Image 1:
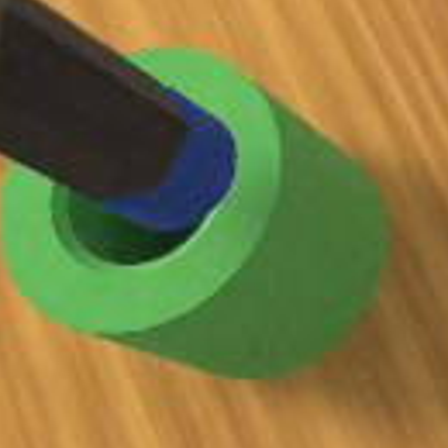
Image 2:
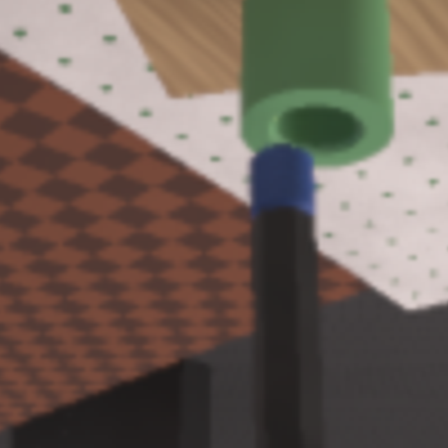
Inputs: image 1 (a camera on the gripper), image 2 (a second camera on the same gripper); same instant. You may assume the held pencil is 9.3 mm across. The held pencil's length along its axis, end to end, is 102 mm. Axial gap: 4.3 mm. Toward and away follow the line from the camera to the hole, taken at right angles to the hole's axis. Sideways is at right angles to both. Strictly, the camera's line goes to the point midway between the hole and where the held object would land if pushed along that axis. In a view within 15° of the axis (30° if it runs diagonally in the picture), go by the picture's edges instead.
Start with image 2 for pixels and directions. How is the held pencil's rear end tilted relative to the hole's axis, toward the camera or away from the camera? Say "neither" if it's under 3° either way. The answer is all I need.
neither

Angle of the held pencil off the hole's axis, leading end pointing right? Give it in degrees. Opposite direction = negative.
-1.9
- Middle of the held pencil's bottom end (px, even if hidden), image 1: (182, 172)
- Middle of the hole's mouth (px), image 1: (139, 184)
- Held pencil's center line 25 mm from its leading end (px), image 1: (35, 86)
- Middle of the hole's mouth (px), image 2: (316, 131)
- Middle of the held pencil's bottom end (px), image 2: (281, 155)
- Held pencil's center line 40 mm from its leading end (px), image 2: (288, 423)
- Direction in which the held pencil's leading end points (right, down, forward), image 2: [-0.02, -0.97, 0.22]
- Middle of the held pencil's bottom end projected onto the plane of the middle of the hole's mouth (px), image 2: (281, 130)
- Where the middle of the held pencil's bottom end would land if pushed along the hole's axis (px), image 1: (202, 183)

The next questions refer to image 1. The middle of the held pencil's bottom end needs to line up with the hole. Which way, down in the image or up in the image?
Down
